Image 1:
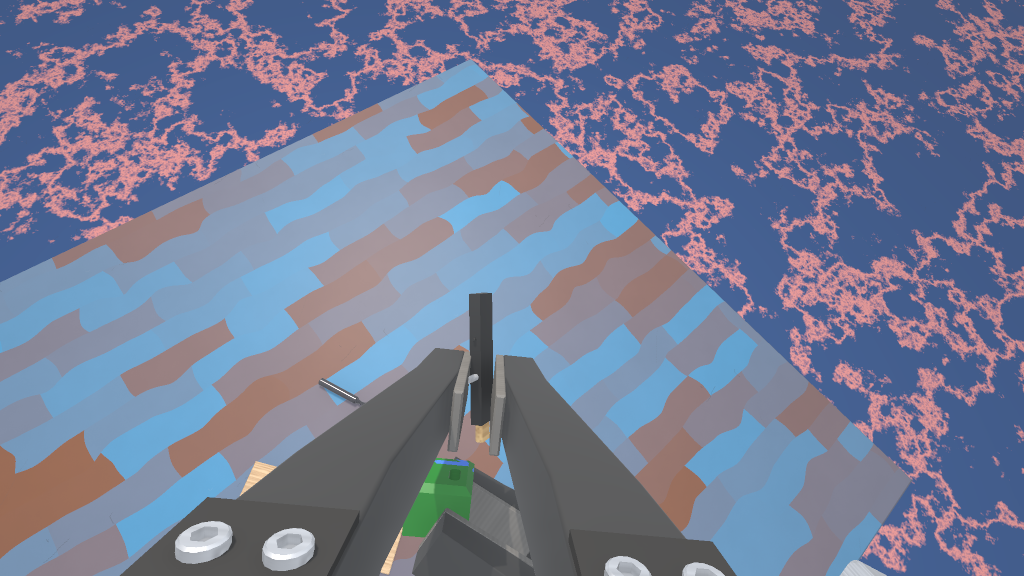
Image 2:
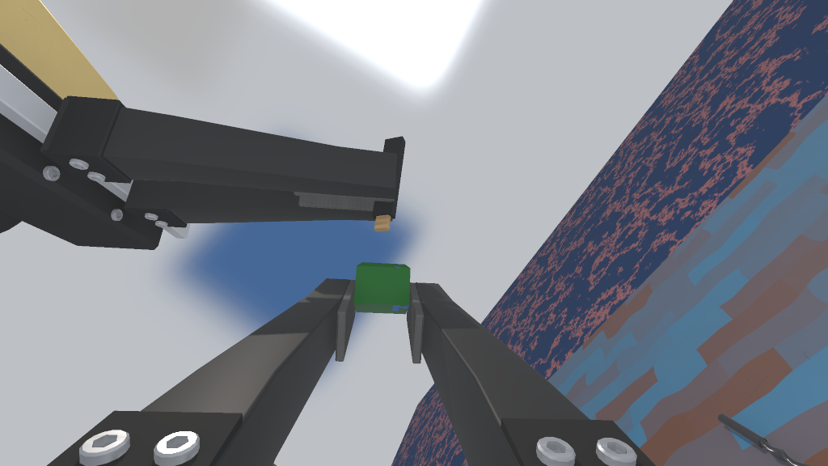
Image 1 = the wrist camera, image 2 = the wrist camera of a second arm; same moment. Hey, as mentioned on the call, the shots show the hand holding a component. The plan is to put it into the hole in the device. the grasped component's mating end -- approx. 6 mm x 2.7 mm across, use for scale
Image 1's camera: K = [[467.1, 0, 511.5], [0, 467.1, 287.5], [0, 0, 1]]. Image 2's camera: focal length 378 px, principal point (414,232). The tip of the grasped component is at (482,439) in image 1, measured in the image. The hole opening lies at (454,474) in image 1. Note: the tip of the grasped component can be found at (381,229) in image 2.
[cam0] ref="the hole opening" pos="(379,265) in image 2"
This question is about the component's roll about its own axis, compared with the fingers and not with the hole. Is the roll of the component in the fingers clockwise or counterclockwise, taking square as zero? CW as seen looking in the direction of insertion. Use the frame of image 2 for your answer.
Clockwise

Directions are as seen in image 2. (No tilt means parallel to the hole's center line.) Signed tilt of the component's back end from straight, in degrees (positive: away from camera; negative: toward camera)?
+7°

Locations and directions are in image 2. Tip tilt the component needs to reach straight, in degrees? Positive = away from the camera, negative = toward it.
+7°

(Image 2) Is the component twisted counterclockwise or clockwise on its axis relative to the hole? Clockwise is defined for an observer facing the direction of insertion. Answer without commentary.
Clockwise

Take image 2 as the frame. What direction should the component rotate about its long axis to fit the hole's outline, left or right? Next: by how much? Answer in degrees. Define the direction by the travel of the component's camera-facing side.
Right, 25°

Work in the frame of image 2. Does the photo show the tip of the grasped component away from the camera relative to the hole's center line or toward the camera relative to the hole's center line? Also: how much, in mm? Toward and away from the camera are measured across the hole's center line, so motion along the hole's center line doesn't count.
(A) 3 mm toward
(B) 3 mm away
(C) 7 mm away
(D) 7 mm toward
D

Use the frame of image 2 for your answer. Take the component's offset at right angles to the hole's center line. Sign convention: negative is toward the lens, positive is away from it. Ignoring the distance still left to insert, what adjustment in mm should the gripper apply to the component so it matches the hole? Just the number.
7

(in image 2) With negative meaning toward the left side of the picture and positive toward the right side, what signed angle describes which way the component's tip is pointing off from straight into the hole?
-5°

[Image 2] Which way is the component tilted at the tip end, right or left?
Left
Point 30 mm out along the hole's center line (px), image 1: (464,381)
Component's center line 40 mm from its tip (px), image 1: (481,310)
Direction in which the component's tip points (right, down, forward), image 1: [0.01, 1.00, 0.03]
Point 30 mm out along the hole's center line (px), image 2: (383,196)
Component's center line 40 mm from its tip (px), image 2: (394,149)
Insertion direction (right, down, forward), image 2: [-0.02, 0.93, -0.37]
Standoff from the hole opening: 12 mm
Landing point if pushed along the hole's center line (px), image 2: (379,260)
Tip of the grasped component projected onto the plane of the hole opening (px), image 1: (478,476)
